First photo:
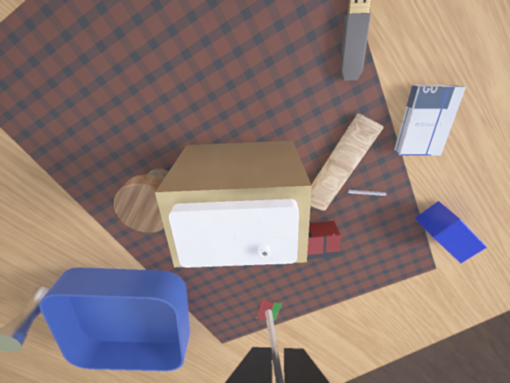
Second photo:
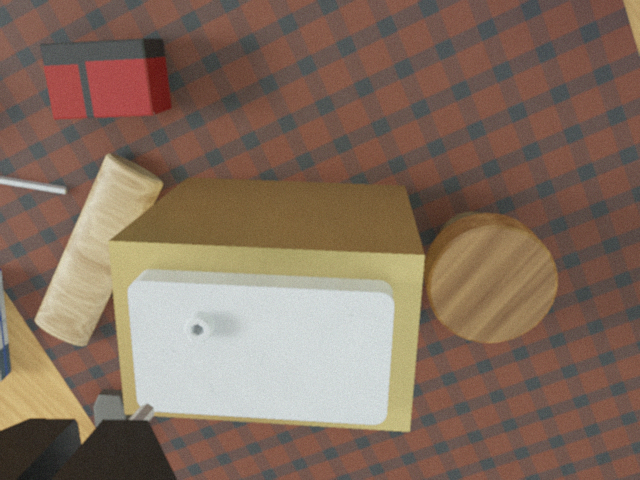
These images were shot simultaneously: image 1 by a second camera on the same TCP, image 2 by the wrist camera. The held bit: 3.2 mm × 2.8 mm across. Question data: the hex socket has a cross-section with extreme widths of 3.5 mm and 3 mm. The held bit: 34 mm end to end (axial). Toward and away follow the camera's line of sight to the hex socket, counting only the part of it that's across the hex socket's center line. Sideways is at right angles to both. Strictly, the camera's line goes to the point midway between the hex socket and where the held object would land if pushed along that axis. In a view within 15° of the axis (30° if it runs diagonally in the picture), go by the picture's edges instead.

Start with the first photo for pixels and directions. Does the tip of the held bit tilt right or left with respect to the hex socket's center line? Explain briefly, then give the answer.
Tip at (268, 311)
20 mm back along its center line: (276, 359)
If it were straight, that would be at (271, 357)
The difference has a component of 4.9 px right
At about 2.61 px/mm, that's 4.9 / 2.61 = 1.9 mm
Its rear end leans asin(1.9 / 20) = 5° that way, so its tip points left
Answer: Left

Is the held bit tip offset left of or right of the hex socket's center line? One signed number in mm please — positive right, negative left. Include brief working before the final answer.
Tip at (268, 311), hex socket at (264, 254)
Gap along the axis ≈ 36.2 mm
Pushed straight in, it lands at (265, 255)
Its miss has a component of 0.8 px right
Scale that way ≈ 1.77 px/mm
Offset = 0.8 / 1.77 = 0.5 mm
Answer: 0.5

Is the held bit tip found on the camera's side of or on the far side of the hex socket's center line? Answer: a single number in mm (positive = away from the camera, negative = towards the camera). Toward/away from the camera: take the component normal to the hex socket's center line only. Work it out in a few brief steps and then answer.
The first photo: tip at (268, 311), hex socket at (264, 254)
The second photo: tip at (148, 409), hex socket at (197, 330)
Let g be the gap along the axis, d the offset away from the first photo's camera, and s the offset to the right in the first photo
s ≈ 0.5 mm
In the first photo it looks 24.9 mm out along the axis: 0.67 g + 0.74 d = 24.9
In the second photo it looks 18.3 mm out along the axis: 0.52 g - 0.75 d + 0.42 s = 18.3
Solving: g = 36.1 mm, d = 0.9 mm
Answer: 0.9

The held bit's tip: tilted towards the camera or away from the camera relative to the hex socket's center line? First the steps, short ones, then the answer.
Tip at (268, 311)
20 mm back along its center line: (276, 359)
If it were straight, that would be at (271, 357)
The difference has a component of 2.3 px away from the camera
At about 1.5 px/mm, that's 2.3 / 1.5 = 1.5 mm
Its rear end leans asin(1.5 / 20) = 4° that way, so its tip points towards the camera
Answer: Towards
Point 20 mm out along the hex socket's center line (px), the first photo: (265, 281)
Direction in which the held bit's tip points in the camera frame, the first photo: [-0.10, -0.54, 0.83]
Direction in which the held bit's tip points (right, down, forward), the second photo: [0.16, -0.24, 0.96]
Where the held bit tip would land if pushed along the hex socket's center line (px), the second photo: (195, 327)
